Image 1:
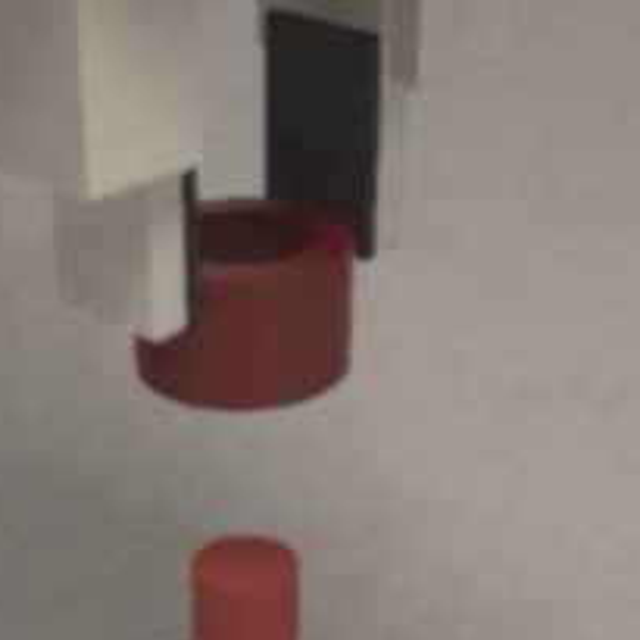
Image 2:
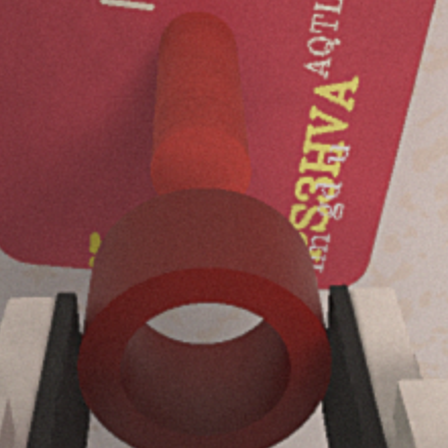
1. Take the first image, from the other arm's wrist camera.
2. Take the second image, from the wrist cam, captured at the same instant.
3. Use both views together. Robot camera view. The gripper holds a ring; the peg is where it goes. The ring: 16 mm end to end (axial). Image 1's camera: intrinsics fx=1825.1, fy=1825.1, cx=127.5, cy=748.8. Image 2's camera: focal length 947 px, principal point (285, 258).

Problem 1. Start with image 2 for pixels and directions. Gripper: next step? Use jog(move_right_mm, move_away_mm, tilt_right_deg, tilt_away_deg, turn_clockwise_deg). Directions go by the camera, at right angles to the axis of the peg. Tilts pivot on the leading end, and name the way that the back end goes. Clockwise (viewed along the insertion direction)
jog(0.0, 0.0, 0, 0, 0)
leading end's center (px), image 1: (242, 364)
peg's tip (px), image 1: (245, 562)
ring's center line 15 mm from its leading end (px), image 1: (241, 242)
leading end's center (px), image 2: (204, 284)
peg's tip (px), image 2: (201, 172)
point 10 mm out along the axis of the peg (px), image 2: (202, 208)
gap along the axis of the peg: 27.2 mm
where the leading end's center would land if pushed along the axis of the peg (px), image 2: (201, 172)
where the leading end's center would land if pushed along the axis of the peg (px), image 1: (245, 562)
